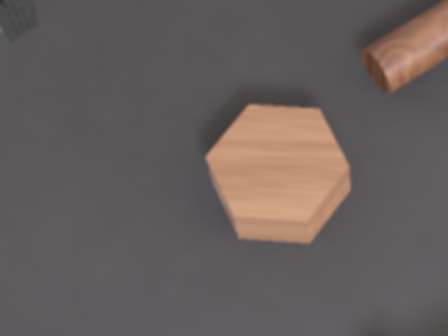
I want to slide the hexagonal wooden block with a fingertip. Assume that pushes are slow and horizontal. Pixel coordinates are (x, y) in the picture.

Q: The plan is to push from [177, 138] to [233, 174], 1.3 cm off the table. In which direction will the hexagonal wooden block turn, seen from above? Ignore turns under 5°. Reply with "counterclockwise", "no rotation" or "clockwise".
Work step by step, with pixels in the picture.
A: In the picture, it goes mostly right.
The center of mass is at [279, 173].
The push's line passes below the center of mass.
Pushing right, below the center of mass, turns it counterclockwise.
Answer: counterclockwise
